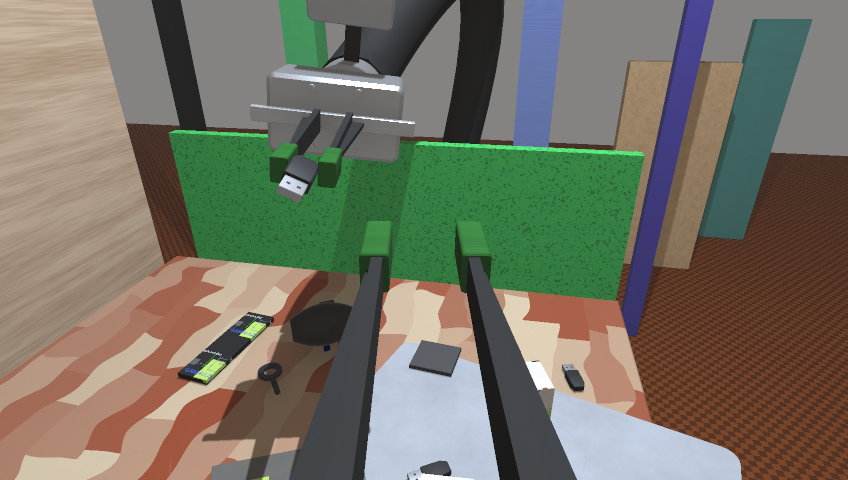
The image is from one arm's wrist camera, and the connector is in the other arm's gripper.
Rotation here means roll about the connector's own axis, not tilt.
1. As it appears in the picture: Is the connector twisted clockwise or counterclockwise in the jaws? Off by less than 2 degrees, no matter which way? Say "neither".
Clockwise
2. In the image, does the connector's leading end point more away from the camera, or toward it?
Toward
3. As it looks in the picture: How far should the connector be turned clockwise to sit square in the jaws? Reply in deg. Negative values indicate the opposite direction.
-20.4
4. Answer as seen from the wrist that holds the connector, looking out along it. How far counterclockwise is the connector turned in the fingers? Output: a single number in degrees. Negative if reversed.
20.4
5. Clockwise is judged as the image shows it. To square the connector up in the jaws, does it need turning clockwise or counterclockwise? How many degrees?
Counterclockwise, 20.4 degrees
